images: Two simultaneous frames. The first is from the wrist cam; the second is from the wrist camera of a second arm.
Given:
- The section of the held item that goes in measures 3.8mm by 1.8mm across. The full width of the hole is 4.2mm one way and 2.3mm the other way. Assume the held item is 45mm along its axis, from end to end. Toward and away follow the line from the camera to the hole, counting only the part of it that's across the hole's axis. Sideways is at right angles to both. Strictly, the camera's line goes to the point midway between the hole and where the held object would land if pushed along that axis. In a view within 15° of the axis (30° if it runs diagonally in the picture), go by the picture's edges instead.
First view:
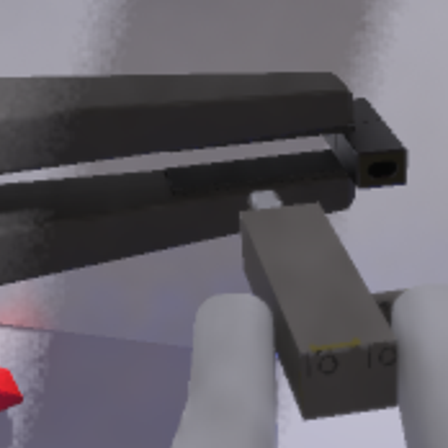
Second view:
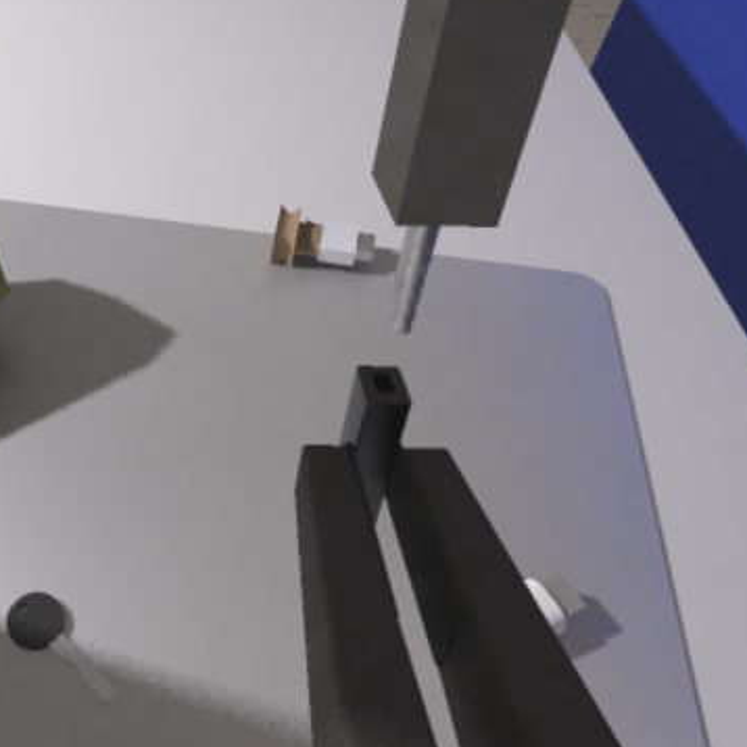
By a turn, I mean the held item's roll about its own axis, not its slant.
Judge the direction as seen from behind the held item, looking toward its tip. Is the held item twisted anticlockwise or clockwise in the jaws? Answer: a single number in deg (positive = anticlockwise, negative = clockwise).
-0.1
